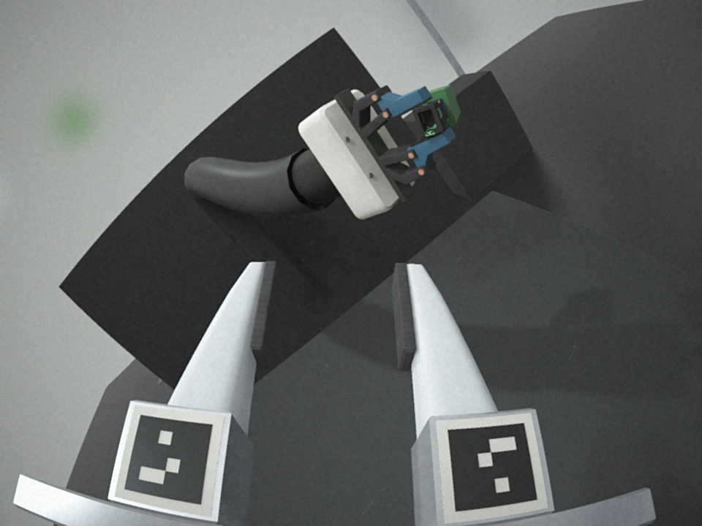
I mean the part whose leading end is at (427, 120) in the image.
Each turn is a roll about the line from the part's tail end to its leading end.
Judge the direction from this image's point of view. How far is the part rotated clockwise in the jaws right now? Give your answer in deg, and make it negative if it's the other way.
11
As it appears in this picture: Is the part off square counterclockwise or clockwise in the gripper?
clockwise
